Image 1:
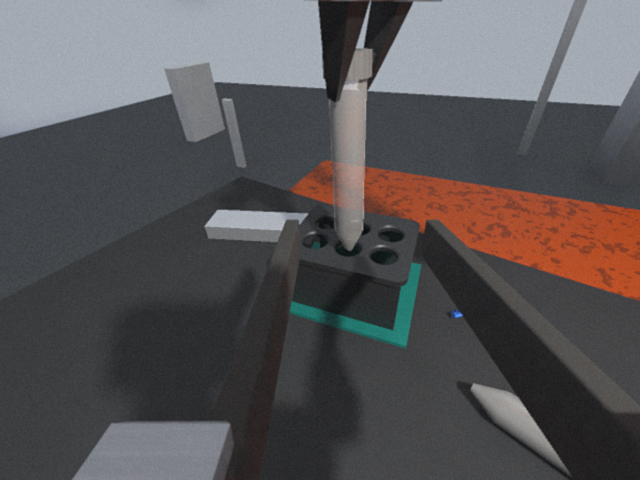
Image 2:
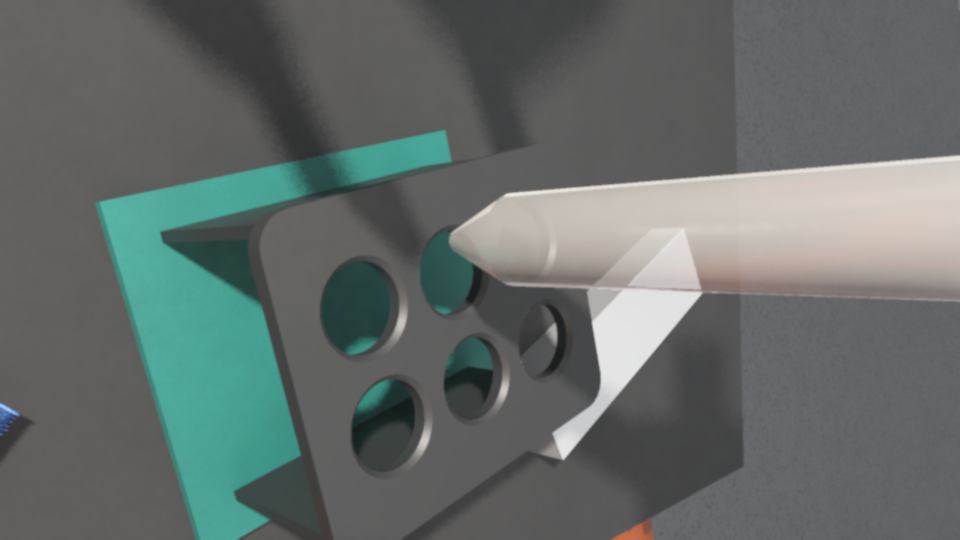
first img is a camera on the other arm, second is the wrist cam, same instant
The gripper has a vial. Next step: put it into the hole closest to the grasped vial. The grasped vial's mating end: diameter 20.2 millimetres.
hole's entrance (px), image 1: (348, 246)
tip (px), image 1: (349, 248)
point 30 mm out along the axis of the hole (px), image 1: (348, 215)
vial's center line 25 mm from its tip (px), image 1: (348, 220)
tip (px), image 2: (456, 241)
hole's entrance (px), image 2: (456, 272)
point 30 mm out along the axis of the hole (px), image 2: (549, 274)
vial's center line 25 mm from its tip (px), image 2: (539, 239)
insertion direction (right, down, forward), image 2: [-0.70, 0.00, 0.72]
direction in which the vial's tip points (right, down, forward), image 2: [-0.72, 0.00, 0.70]
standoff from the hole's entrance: 6.4 mm
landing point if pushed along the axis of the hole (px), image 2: (438, 241)
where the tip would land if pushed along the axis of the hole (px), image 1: (348, 254)
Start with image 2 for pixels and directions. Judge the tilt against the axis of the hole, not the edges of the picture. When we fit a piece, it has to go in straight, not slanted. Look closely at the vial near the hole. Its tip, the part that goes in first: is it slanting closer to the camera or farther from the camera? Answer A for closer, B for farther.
A
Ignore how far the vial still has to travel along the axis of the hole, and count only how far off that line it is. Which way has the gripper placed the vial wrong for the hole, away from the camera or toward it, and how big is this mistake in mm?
Toward the camera, 5.7 mm.
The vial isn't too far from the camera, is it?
No, it isn't.
